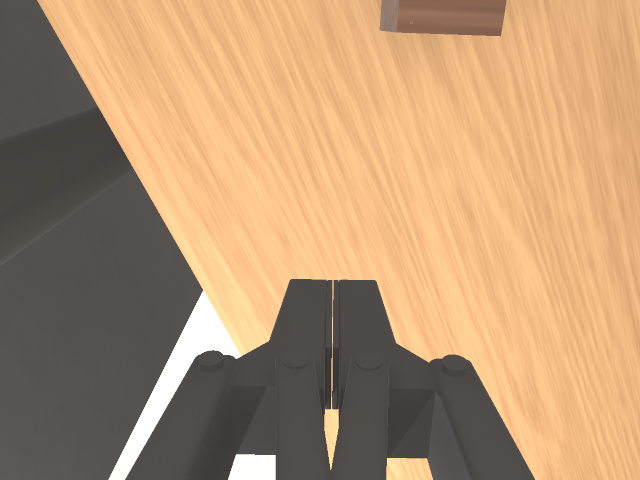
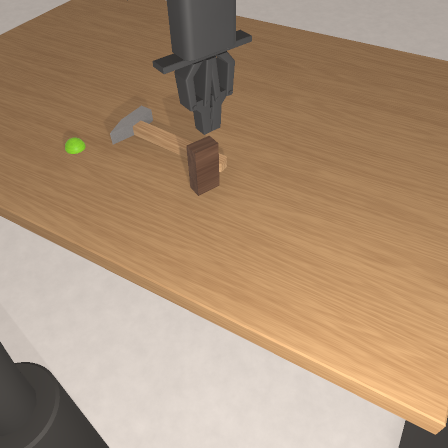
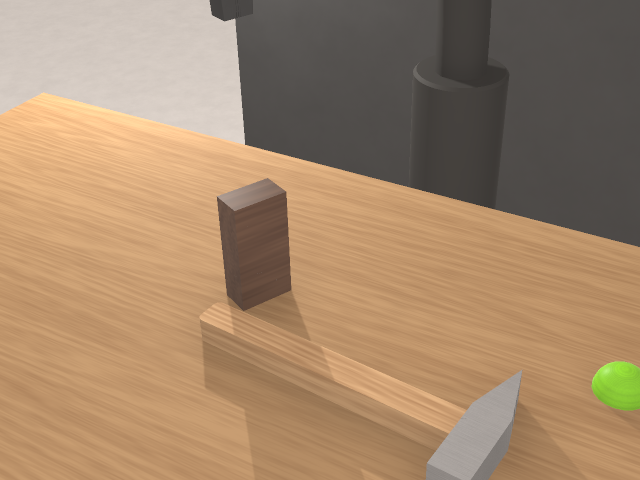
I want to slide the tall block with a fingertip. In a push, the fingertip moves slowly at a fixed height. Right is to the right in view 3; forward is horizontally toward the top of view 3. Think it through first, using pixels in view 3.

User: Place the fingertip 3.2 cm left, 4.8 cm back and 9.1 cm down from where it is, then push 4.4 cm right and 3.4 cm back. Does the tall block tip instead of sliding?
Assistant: Center of mass: (255, 245)
Path: (187, 178) to (251, 203)
The push is 6.8 cm up, and the edge of the base is 1.2 cm past the center of mass.
Tipping takes table friction over about 0.2, and most tables have more.
Answer: Yes.
